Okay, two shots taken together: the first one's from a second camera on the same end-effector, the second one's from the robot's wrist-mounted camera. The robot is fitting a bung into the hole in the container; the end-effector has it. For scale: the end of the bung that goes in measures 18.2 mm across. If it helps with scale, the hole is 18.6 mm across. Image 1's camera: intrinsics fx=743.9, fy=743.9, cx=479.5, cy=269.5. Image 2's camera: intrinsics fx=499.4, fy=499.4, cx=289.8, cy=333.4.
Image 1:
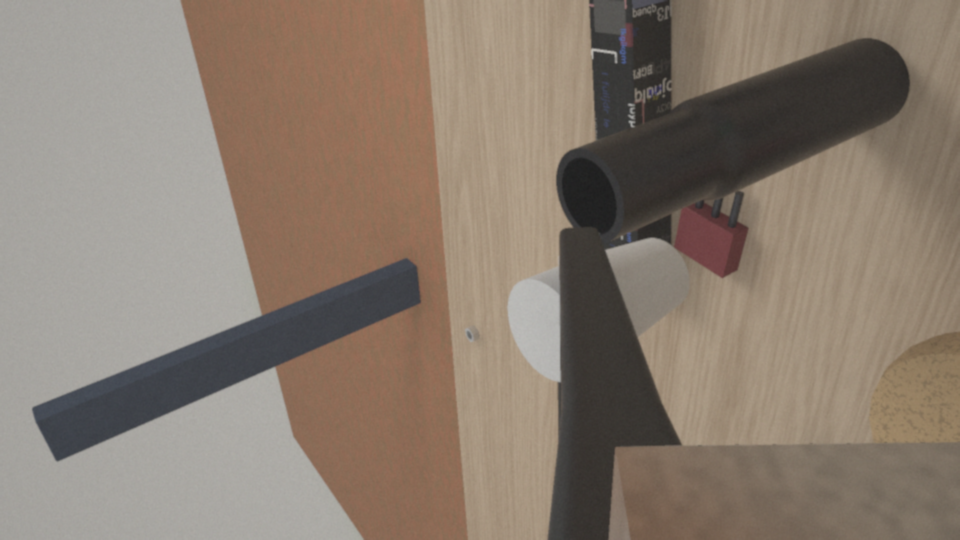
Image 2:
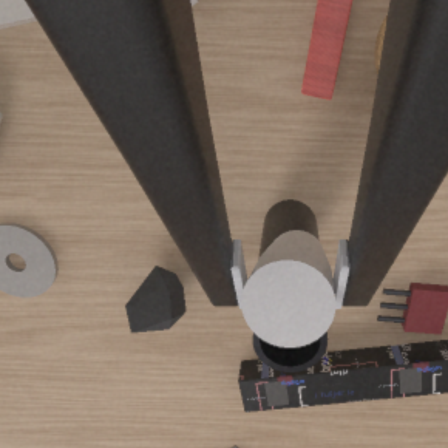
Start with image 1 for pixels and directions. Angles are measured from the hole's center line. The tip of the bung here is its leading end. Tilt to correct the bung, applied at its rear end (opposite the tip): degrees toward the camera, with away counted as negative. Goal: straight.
-5.4°

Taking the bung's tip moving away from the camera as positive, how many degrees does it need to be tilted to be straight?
-5.4°

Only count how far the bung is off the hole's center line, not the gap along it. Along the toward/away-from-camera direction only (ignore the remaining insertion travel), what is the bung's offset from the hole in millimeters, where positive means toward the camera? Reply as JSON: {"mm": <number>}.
{"mm": 22.1}

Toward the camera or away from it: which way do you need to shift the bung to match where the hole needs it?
Away

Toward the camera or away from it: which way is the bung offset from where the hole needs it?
Toward

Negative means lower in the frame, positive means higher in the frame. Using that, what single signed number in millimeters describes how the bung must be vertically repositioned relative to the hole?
+21.0 mm

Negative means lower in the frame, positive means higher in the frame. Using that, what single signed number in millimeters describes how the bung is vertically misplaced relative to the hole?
-21.0 mm
